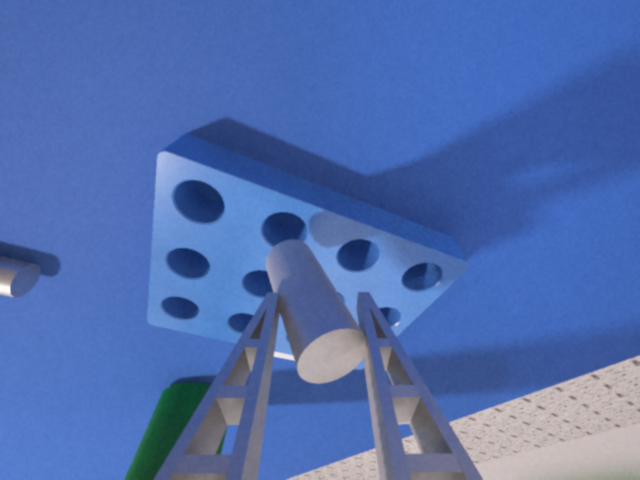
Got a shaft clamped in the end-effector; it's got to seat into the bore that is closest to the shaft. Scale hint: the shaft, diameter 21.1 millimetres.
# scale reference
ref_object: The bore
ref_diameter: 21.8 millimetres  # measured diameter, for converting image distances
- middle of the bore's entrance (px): [284, 232]
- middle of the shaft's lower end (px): [289, 260]
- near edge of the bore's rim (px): [287, 213]
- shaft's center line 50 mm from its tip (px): [331, 351]
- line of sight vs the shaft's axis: 34.7 deg
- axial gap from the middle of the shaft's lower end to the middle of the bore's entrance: 16 mm
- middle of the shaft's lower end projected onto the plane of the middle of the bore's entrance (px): [292, 238]
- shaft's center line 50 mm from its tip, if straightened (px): [275, 375]
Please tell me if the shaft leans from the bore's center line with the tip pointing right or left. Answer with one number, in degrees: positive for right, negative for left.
-17.0
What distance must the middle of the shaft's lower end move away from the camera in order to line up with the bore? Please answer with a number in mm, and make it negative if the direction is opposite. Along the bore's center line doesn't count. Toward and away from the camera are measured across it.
-3
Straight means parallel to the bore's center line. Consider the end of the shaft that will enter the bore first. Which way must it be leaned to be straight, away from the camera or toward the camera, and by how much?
Toward the camera, 12.2°
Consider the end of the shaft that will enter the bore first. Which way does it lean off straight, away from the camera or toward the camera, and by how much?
Away from the camera, 12.2°
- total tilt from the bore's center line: 20.8 deg
